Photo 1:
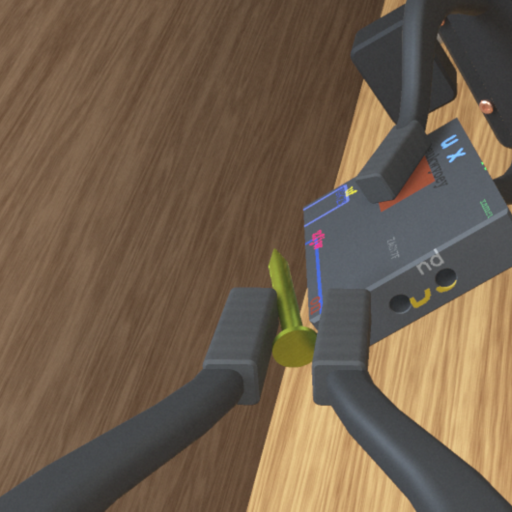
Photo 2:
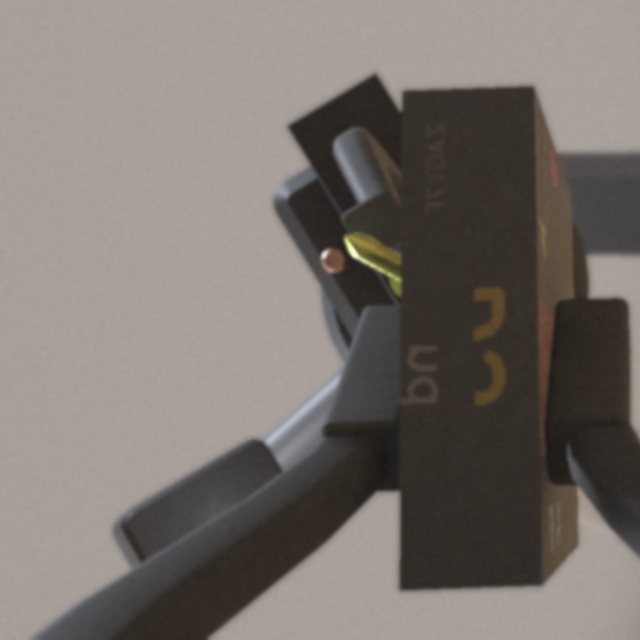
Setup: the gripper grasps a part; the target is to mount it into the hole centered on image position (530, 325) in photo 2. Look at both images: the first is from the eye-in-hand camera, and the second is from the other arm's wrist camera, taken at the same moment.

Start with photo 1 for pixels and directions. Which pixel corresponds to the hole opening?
[400, 304]
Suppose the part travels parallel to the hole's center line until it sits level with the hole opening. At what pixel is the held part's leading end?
[274, 245]
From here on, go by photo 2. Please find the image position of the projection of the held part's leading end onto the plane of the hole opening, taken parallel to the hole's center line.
[343, 234]
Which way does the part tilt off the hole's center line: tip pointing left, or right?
left
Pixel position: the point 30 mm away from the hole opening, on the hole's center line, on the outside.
[548, 343]
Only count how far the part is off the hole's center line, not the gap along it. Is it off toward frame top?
Yes
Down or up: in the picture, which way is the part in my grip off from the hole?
up
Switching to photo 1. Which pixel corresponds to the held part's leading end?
[274, 249]
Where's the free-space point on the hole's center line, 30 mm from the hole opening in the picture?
[421, 395]
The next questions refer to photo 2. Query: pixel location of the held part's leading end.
[346, 236]
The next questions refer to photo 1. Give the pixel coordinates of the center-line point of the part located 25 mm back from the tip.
[292, 330]
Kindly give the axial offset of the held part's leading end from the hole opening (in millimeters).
2 mm
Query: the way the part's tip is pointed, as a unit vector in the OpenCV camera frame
[-0.27, -0.53, 0.80]
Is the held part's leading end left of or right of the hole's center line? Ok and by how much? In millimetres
left, 24 mm
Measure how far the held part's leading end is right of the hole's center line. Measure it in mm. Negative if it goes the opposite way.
-24
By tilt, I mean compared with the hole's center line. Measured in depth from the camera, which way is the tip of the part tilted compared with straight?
Toward the camera
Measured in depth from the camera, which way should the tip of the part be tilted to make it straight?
Away from the camera
